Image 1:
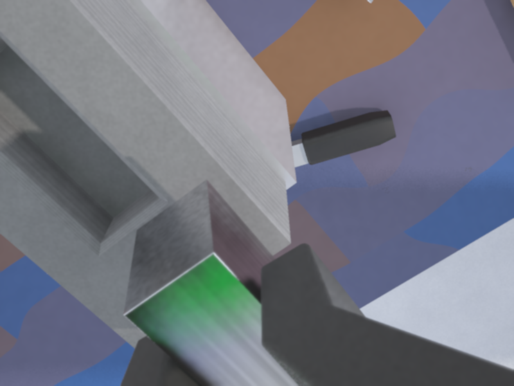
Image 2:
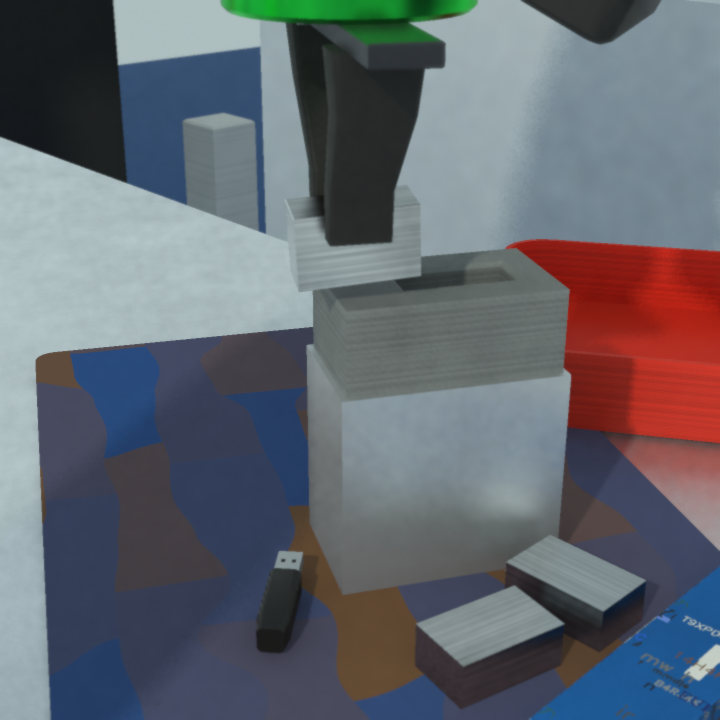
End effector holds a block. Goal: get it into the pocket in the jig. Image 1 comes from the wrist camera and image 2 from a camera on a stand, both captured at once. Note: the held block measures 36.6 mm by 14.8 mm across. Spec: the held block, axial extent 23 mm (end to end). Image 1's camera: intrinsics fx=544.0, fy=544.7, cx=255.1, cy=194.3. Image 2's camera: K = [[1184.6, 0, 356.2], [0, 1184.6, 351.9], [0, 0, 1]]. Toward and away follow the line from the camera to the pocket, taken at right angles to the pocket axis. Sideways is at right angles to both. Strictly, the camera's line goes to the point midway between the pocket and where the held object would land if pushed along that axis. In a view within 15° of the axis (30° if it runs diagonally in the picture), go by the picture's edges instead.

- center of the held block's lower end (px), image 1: (236,275)
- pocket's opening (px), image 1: (52,152)
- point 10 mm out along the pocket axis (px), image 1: (31,176)
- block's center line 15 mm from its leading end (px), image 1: (245,329)
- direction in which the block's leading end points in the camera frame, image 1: [-0.12, -0.43, 0.89]
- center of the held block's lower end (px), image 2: (355,273)
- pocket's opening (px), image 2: (454,275)
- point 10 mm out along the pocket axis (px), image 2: (455,245)
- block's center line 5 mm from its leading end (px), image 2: (354,258)
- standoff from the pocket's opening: 8.4 mm
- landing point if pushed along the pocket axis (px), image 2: (355,299)
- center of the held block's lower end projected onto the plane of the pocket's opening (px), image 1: (238,250)

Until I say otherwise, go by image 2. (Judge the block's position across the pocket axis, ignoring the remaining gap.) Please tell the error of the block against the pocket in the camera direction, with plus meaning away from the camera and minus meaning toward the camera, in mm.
-23.5 mm

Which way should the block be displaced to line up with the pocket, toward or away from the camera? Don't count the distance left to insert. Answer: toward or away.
away

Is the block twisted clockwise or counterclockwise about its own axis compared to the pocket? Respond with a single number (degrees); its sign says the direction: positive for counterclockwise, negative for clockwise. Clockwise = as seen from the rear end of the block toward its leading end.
-3

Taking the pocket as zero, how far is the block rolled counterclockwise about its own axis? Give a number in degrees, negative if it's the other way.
-3

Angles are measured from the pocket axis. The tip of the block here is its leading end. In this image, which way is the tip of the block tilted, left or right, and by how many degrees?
Right, 2 degrees

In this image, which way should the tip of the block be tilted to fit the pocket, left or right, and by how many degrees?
Left, 2 degrees

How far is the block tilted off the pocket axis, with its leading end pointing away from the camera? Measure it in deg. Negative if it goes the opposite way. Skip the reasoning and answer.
7

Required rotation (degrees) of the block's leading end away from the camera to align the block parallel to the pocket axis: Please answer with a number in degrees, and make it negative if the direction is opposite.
-7
